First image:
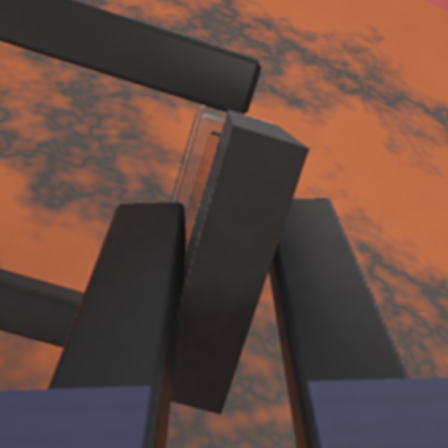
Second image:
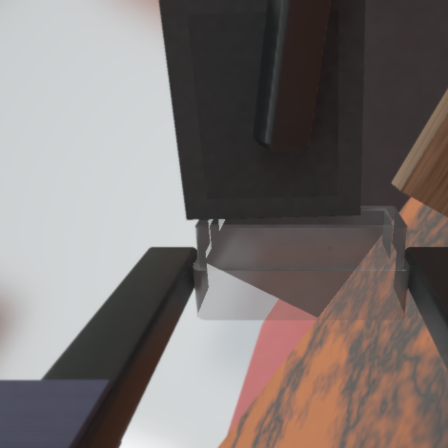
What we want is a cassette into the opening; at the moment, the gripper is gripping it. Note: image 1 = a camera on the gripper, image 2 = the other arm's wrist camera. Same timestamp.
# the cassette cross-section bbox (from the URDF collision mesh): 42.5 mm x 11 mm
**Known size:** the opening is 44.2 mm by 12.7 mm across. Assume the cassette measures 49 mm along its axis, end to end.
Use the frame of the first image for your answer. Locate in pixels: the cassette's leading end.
[223, 213]
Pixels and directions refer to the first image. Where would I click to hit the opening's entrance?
[209, 239]
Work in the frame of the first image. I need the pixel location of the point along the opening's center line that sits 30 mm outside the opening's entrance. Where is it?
[204, 282]
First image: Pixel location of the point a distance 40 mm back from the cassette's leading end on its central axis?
[226, 262]
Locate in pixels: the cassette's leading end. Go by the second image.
[274, 211]
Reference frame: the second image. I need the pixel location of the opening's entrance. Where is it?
[301, 216]
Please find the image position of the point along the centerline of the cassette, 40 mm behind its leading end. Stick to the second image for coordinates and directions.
[265, 36]
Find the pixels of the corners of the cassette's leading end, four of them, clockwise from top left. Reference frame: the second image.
[195, 208], [355, 203], [360, 215], [186, 220]
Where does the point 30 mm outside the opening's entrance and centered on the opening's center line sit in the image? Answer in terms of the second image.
[301, 88]
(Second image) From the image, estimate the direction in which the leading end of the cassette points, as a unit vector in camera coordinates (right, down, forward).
[0.03, 0.92, 0.39]
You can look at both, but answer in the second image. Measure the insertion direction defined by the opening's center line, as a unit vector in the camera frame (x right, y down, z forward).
[0.00, 0.91, 0.41]
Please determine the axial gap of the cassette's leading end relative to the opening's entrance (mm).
1 mm
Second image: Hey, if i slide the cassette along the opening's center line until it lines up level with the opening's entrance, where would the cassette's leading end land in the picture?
[274, 214]
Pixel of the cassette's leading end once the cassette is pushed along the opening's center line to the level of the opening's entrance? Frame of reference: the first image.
[223, 212]
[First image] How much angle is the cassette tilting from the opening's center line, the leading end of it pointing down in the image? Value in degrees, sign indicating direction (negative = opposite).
+1.3
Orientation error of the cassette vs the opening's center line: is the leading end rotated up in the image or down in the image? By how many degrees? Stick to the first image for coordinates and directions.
down, 1.3 degrees
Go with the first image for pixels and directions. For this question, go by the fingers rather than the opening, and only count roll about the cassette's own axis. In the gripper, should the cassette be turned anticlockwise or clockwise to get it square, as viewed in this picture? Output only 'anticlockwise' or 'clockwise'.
anticlockwise
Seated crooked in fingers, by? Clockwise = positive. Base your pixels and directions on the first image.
+18.5°
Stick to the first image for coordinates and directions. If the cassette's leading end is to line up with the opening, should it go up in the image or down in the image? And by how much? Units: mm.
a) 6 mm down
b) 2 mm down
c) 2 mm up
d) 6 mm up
a
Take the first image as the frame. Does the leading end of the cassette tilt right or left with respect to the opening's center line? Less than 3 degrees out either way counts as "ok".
ok
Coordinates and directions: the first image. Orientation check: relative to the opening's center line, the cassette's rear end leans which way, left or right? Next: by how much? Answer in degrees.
right, 1.1 degrees
